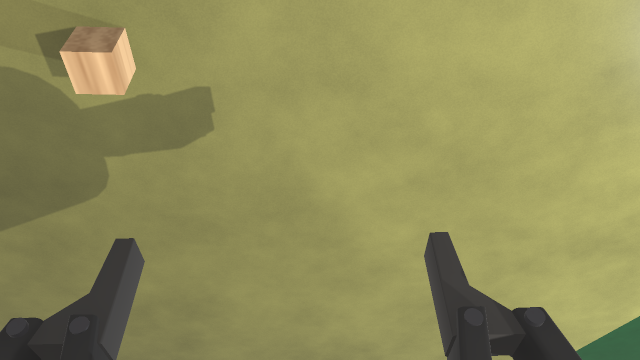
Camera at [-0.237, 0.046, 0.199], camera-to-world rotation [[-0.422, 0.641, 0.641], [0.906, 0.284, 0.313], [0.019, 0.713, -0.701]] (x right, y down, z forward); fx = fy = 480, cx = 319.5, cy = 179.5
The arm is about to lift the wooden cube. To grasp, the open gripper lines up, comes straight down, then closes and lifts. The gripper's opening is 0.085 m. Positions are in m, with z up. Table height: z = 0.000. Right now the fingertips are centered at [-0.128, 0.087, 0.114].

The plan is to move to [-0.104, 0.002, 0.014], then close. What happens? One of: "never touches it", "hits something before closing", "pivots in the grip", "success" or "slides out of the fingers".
success
